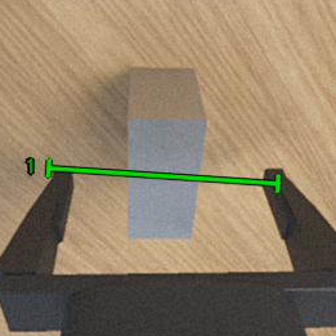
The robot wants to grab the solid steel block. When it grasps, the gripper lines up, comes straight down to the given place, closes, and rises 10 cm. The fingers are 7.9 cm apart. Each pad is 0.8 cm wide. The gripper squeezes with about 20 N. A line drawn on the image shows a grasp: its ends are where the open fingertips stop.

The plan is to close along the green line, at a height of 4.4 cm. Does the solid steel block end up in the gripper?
No.
